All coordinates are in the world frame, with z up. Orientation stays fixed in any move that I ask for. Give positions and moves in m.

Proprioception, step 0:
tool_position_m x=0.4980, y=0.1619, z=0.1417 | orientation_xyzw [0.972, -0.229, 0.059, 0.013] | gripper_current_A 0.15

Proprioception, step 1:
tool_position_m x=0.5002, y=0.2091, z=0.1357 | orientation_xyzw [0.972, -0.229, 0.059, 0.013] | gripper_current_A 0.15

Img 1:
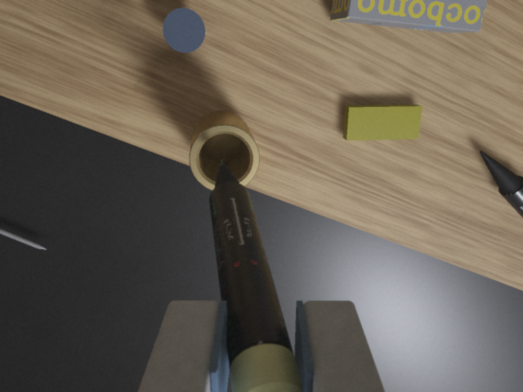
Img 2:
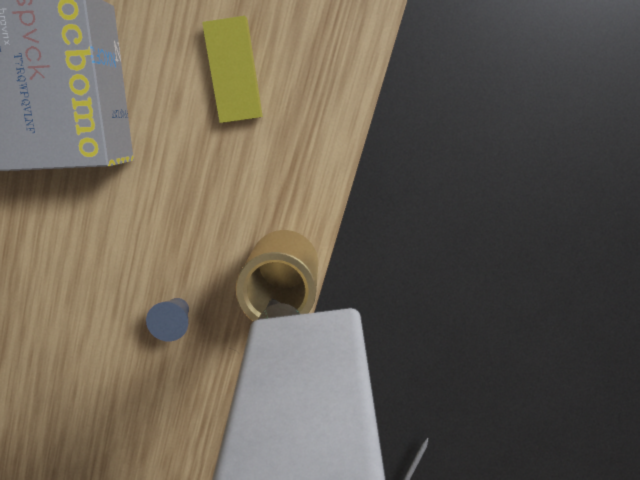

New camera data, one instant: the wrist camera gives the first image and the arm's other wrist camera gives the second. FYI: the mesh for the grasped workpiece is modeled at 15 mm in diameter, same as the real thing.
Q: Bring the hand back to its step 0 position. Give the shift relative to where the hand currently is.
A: x=-0.0022, y=-0.0472, z=0.0060
